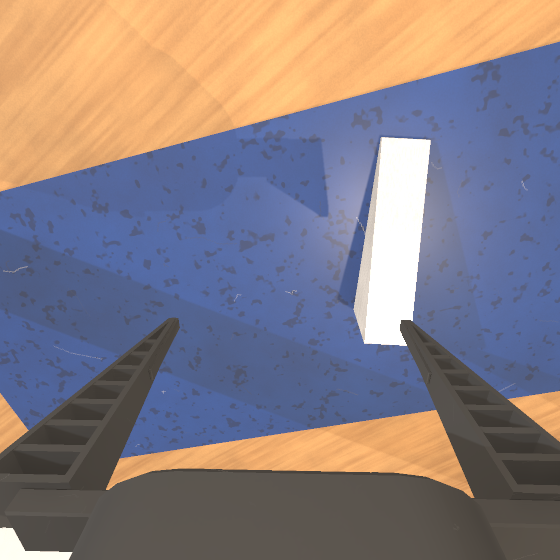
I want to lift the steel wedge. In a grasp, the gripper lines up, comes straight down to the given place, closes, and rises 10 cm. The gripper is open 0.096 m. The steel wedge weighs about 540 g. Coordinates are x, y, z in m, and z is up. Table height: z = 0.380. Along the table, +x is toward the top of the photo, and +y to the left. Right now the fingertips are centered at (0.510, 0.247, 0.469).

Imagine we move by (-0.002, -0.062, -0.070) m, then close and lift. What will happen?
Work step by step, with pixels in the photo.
Open fingertips: (311, 264) and (469, 265)
Their height above the table: 0.019 m
Way in: clear.
The fingers overlap it by 0.009 m from their tips.
Width at the pads: 0.027 m
Once gripped, the pads press on it head-on.
Weight: about 540 g
Center of mass: (387, 265), 0.003 m horizontally from the middle of where it's gripped
The pads can hold that.
Answer: It's held firmly, and lifts cleanly.
